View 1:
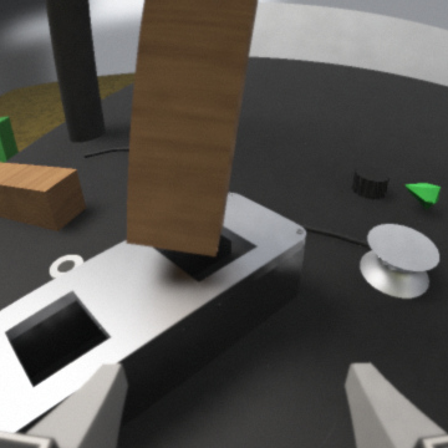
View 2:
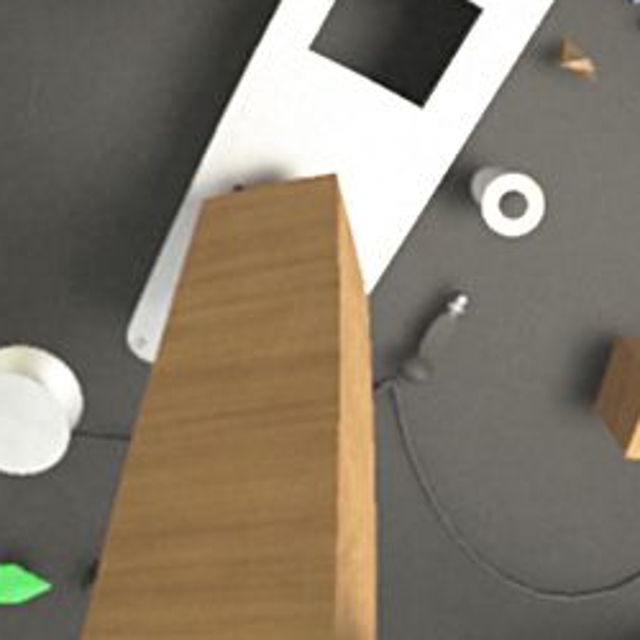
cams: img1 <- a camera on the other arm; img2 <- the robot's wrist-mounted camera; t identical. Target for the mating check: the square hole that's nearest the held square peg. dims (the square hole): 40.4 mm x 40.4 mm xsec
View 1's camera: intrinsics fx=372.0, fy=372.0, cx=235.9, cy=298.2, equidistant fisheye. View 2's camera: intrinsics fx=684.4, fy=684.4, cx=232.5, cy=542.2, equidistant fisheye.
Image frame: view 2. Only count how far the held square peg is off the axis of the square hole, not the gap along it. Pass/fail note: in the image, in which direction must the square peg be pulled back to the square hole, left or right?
Left
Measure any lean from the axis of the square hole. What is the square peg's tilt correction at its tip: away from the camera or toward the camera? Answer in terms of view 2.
The tip needs 13.4° away from the camera.
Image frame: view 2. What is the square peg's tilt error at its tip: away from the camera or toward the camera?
The tip is off by 13.4° toward the camera.
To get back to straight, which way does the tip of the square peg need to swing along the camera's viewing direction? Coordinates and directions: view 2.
Away from the camera
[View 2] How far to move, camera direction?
12.3 mm away from the camera.
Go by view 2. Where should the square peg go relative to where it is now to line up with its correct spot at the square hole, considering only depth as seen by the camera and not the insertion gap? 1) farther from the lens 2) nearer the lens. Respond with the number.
1
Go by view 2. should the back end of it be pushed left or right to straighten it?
right
